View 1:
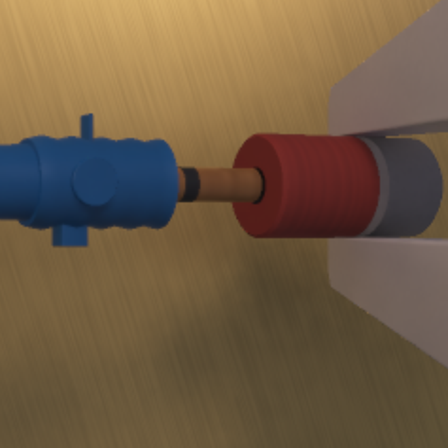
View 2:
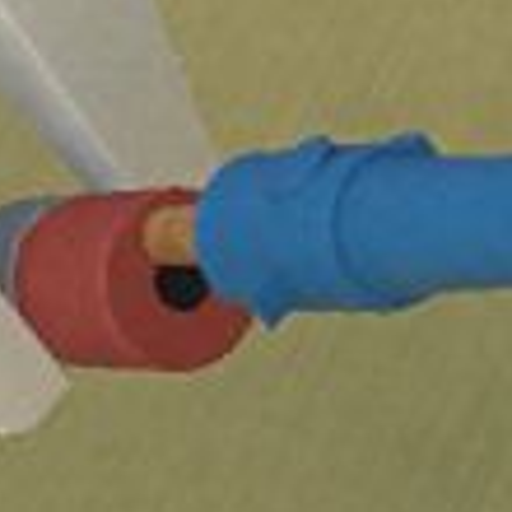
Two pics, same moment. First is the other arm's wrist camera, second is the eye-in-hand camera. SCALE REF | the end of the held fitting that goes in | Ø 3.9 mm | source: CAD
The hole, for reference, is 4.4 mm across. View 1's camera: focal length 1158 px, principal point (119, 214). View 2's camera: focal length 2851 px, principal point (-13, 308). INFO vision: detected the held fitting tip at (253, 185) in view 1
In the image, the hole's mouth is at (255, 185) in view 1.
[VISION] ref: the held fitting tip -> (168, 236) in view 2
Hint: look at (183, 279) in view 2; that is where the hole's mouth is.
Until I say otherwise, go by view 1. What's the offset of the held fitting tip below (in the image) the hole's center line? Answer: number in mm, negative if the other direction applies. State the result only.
0.0
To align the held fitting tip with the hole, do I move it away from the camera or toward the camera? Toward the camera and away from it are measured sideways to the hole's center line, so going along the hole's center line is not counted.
away
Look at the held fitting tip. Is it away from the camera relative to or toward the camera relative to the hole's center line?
toward
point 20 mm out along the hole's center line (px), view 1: (101, 183)
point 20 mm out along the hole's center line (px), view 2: (341, 277)
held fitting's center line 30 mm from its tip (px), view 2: (422, 225)
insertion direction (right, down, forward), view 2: [-0.42, 0.00, 0.91]
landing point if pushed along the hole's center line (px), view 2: (149, 237)
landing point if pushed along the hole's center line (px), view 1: (273, 185)
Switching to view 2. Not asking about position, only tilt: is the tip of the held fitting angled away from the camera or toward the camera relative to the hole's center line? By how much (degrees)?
0°
